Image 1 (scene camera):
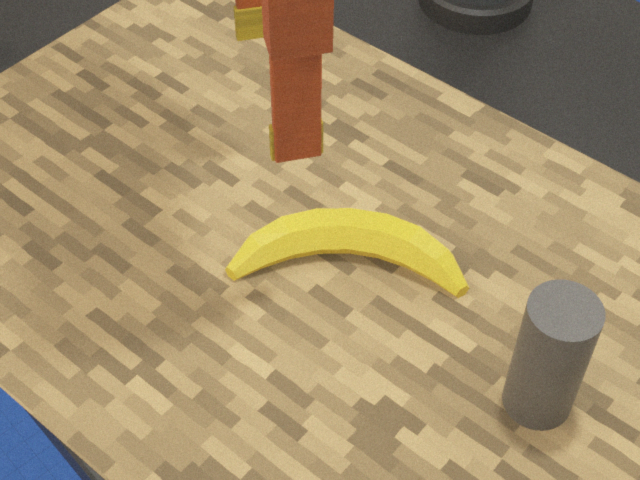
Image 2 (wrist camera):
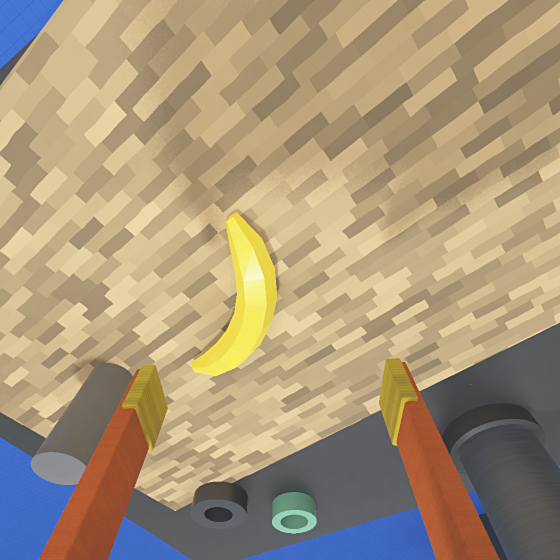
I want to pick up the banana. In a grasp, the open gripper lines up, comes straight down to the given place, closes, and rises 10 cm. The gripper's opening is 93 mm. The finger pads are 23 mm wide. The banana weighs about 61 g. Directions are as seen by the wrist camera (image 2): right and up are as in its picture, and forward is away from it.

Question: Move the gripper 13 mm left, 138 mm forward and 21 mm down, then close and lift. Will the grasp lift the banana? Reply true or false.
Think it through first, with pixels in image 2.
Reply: Open fingertips: (204, 359) and (315, 356)
Their height above the table: 6 mm
Way in: a finger hits the banana at (201, 367).
Answer: false

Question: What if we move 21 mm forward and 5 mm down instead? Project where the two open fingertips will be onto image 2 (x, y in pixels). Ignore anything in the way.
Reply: (177, 384) and (368, 379)

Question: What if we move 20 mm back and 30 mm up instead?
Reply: (142, 321) and (398, 314)

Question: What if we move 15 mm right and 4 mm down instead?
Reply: (196, 397) and (416, 391)

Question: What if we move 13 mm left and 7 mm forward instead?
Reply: (139, 382) and (348, 376)

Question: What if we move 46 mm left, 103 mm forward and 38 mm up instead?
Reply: (149, 290) and (276, 286)

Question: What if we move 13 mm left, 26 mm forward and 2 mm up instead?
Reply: (154, 366) and (339, 361)

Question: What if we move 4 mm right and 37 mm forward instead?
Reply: (195, 364) and (368, 360)

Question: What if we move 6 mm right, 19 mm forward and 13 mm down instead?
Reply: (187, 400) and (381, 395)
